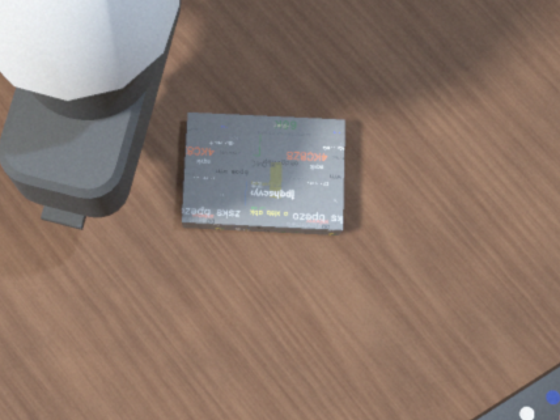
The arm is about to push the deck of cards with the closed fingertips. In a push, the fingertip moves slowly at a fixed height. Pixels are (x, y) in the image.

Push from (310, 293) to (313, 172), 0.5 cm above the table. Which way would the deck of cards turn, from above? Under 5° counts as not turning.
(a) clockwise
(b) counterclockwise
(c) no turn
b
